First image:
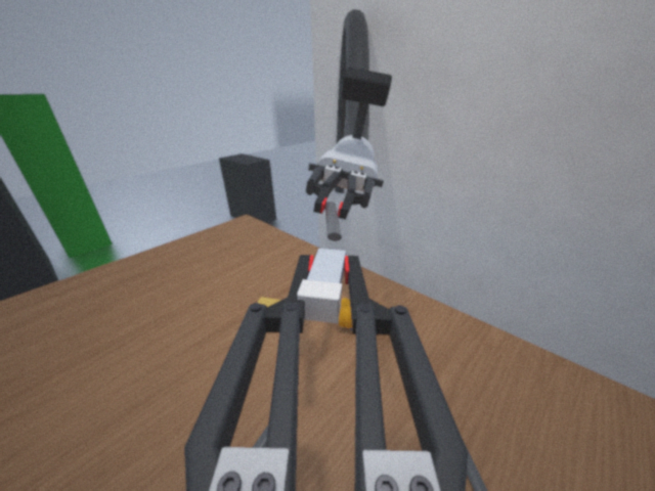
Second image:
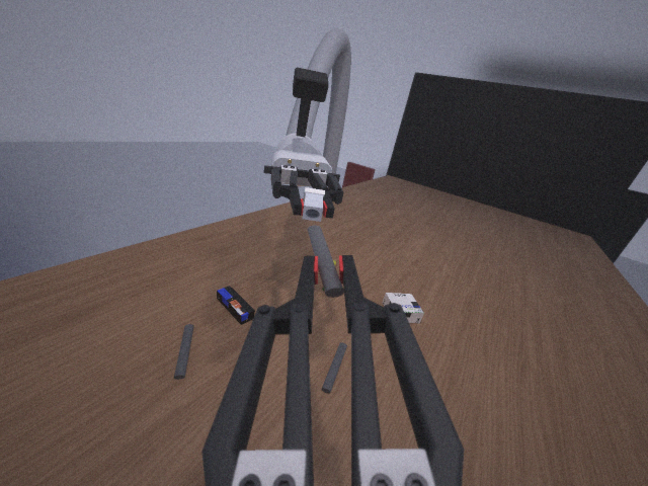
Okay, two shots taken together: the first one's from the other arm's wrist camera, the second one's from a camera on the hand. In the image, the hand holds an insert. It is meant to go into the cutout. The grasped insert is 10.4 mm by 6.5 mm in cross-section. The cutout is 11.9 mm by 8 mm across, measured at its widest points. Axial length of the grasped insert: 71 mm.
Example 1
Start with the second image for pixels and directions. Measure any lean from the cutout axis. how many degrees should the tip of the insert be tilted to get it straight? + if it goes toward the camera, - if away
-3°
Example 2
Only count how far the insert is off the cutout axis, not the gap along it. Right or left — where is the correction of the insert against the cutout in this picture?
Left
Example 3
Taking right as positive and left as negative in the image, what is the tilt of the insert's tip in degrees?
-11°
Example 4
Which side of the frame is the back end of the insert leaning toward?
Right
